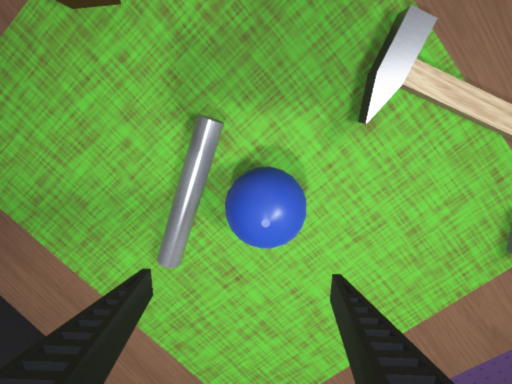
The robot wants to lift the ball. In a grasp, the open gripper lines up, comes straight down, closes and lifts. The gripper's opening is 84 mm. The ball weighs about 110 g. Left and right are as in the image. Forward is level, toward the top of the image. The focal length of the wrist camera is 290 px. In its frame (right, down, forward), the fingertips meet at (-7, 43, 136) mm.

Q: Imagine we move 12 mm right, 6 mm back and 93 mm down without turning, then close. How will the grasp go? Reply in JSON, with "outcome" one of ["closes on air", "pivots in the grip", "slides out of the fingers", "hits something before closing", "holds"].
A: {"outcome": "slides out of the fingers"}

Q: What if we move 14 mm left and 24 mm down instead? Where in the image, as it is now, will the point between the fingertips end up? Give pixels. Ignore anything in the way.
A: (218, 258)

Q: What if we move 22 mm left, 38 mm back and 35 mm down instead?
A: (210, 304)

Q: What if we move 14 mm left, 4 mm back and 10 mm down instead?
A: (214, 278)

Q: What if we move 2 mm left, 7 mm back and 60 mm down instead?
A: (244, 241)
